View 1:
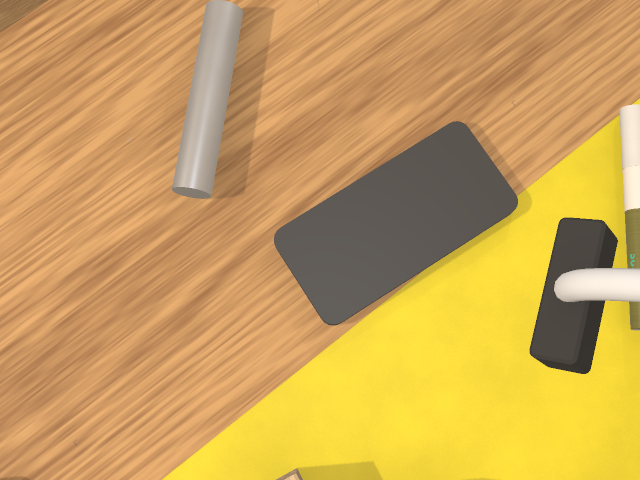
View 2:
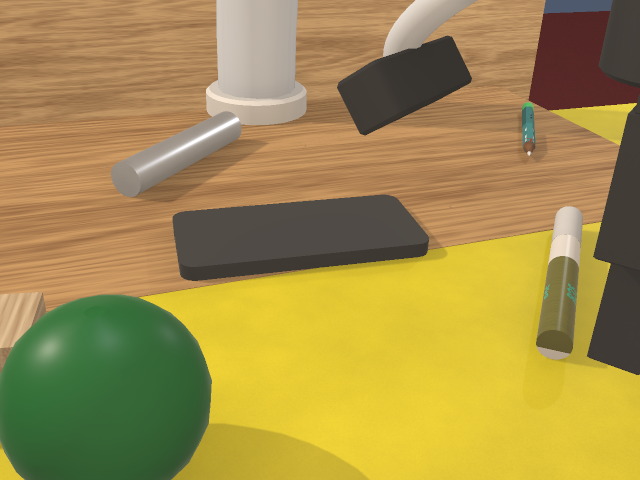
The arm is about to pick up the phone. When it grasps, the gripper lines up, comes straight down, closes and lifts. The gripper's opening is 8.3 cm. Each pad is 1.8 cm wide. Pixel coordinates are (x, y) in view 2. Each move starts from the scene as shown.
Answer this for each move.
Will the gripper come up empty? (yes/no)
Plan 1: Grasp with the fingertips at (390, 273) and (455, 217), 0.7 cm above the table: yes
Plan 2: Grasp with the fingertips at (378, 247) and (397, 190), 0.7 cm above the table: yes
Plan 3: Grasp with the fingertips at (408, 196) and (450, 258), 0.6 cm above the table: yes
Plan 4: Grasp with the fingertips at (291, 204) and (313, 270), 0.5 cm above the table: no
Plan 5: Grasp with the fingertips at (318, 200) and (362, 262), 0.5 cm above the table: no
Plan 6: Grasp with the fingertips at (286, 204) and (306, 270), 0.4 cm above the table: no
